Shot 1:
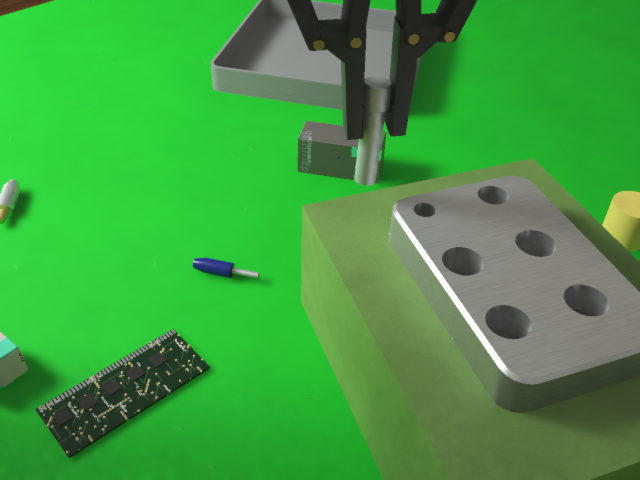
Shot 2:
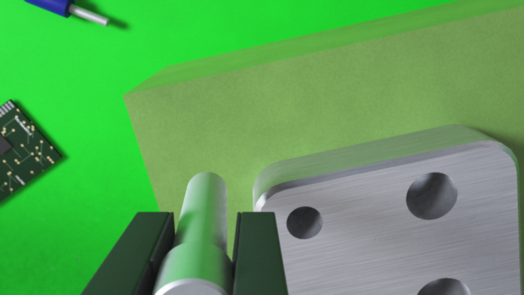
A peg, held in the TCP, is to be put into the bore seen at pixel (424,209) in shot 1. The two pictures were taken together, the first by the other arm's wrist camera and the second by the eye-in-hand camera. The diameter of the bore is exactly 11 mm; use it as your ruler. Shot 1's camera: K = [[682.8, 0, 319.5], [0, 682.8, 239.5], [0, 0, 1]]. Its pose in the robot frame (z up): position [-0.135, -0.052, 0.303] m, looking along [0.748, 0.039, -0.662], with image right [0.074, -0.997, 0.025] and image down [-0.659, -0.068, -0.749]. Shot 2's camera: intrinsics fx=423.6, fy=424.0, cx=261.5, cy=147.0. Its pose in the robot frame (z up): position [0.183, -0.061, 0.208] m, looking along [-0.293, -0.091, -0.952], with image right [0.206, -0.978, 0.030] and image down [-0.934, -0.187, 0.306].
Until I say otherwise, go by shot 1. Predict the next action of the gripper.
Swing the peg's tail end 2° left and 3° closer to the camera, pivoting on its tip. Move the peg 30.6 mm right and 6.4 mm closer to the camera. Then guide it straight in.
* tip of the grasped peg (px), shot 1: (364, 179)
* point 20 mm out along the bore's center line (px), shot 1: (430, 176)
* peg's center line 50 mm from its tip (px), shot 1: (377, 85)
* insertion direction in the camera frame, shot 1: [-0.03, 0.75, 0.66]
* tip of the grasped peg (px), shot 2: (207, 190)
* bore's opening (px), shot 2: (304, 223)
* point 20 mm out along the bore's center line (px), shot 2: (314, 260)
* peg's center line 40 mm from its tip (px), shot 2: (197, 274)
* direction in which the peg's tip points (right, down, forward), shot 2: [-0.08, -0.27, 0.96]
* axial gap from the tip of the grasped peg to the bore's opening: 9.4 mm
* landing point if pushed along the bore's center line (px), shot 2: (210, 177)
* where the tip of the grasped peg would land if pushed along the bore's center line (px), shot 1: (363, 194)
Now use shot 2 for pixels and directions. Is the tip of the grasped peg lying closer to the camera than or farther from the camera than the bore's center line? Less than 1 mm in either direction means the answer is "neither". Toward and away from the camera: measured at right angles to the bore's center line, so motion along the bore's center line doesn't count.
closer
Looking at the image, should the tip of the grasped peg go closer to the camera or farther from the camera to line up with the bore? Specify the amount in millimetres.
farther, 16.2 mm
